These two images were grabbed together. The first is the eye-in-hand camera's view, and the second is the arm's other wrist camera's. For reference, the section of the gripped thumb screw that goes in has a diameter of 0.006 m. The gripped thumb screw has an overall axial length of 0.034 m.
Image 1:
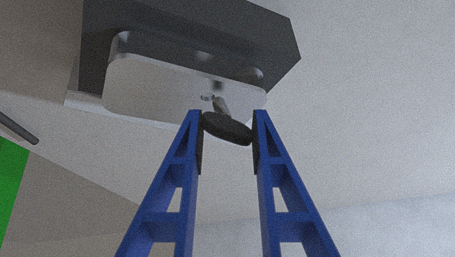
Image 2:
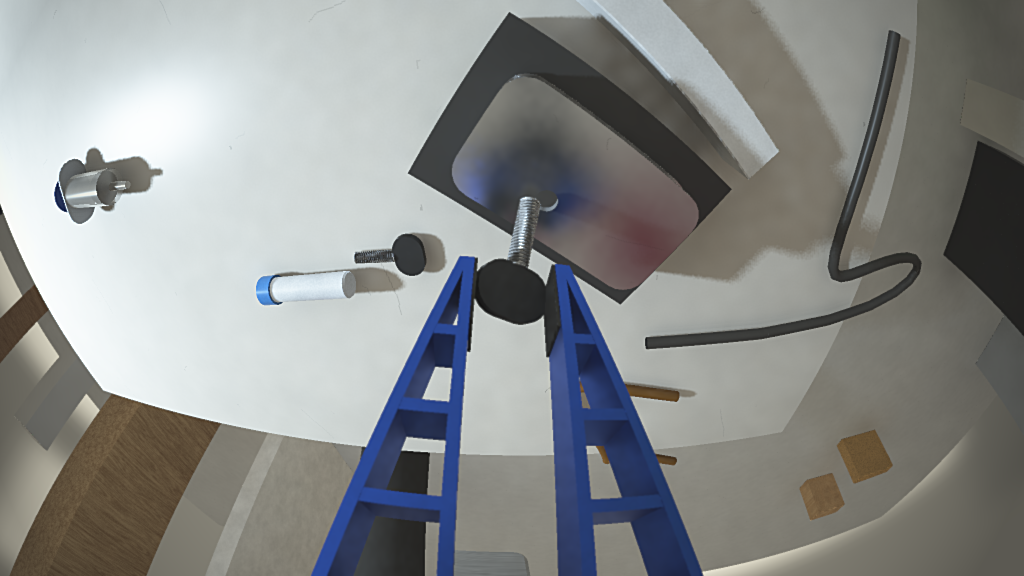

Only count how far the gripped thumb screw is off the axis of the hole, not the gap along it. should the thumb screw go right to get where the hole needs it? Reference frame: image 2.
yes
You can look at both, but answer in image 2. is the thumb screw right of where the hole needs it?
no
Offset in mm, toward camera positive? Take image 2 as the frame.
0.8 mm
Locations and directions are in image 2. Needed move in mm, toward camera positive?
-0.8 mm
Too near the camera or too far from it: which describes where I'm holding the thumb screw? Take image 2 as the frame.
Too near the camera.
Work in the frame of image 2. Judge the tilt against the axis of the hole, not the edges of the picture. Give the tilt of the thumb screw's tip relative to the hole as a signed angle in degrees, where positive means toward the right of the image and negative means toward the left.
+9.6°
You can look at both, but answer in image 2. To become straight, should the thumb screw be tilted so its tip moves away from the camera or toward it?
It should be tilted so its tip moves away from the camera.
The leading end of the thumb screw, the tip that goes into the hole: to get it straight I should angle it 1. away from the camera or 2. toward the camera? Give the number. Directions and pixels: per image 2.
1
